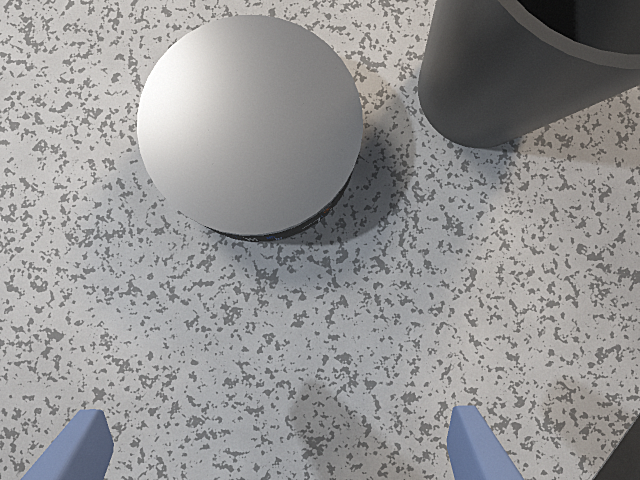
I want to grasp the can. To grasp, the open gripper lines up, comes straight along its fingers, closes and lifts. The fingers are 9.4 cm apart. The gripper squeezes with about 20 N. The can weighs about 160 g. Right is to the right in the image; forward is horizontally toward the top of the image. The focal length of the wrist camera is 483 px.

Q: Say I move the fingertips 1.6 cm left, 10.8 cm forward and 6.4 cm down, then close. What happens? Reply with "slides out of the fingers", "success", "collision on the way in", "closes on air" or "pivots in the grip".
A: success

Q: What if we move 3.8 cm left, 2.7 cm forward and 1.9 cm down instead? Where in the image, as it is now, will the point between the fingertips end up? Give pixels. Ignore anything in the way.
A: (165, 323)

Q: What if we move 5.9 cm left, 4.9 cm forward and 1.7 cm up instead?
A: (38, 243)

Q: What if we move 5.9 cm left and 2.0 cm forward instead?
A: (69, 353)

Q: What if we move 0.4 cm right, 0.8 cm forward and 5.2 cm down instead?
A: (299, 365)
